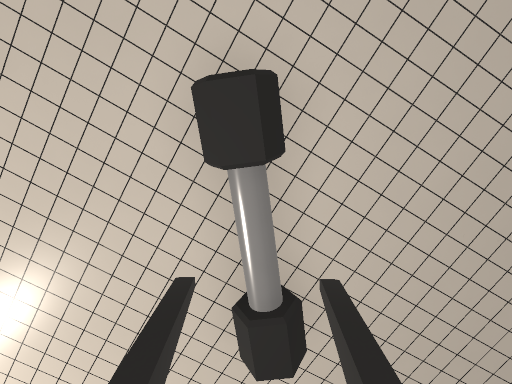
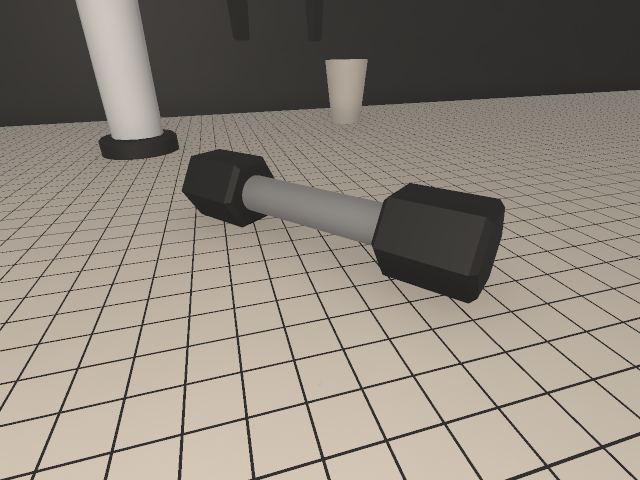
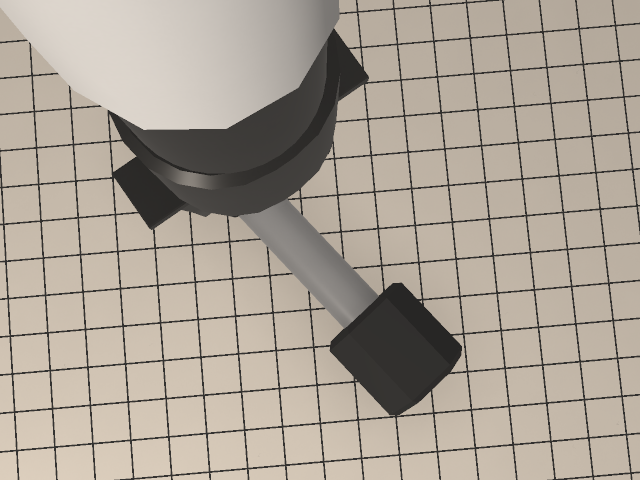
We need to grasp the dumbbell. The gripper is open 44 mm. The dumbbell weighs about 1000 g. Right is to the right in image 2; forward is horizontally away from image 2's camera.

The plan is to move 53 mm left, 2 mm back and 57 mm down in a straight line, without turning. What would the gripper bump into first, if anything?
Nothing
